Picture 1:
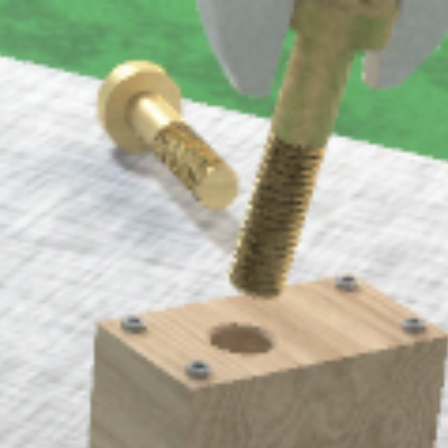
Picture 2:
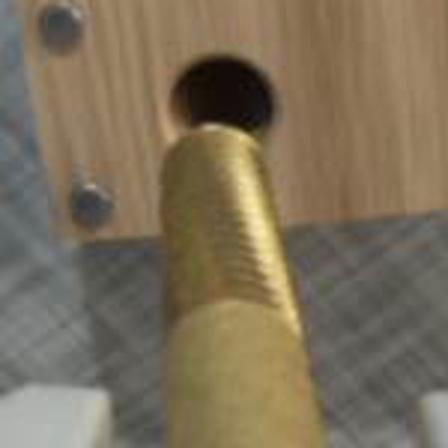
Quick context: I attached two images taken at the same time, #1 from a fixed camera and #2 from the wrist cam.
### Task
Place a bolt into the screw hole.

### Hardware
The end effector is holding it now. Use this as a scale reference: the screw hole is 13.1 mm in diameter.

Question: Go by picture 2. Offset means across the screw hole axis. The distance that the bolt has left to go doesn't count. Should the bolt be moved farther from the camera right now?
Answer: No
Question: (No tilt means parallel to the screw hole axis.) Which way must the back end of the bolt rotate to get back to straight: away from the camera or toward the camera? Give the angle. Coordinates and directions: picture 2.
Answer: Toward the camera, 6°
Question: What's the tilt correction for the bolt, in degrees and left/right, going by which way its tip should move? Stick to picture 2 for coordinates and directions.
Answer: 9° right
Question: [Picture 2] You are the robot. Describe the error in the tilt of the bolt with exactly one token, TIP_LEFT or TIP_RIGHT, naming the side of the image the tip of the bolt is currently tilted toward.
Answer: TIP_LEFT
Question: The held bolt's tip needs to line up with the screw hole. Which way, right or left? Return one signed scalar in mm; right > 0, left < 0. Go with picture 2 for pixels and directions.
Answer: -1
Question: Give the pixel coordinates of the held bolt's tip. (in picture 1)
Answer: (254, 285)
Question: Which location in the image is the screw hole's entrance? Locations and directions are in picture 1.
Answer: (242, 338)
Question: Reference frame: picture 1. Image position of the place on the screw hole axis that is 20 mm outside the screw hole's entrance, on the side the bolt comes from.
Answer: (250, 244)
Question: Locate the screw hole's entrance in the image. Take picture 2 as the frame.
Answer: (220, 112)
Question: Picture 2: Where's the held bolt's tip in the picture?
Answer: (213, 171)
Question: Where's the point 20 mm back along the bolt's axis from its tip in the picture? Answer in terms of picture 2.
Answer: (223, 273)
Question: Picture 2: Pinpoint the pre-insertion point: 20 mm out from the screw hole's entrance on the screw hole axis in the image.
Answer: (205, 170)
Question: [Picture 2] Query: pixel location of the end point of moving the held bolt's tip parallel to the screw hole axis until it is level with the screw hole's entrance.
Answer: (221, 134)
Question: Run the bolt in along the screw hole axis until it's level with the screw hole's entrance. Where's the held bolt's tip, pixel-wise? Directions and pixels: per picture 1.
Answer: (249, 344)
